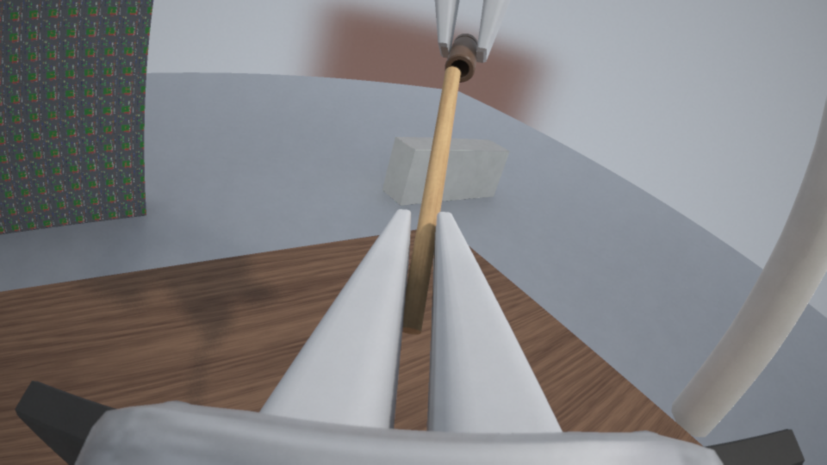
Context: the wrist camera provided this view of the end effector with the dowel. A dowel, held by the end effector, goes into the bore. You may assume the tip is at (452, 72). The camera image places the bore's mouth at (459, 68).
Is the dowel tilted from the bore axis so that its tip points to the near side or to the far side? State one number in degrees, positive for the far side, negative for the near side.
-21
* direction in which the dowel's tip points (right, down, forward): [0.16, -0.86, 0.48]
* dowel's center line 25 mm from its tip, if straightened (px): (442, 107)
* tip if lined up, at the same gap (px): (458, 72)
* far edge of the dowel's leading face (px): (451, 78)
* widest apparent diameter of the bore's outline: 19 px
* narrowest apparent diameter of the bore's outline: 18 px

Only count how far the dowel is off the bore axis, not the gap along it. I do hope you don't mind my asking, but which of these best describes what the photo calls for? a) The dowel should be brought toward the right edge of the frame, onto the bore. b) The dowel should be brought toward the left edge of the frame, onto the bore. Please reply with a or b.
a

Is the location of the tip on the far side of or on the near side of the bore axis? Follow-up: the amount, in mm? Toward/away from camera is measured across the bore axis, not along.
1 mm to the far side

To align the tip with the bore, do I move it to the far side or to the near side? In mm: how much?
1 mm to the near side
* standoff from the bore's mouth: 3 mm
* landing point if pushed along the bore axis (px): (453, 69)
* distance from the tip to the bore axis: 2 mm
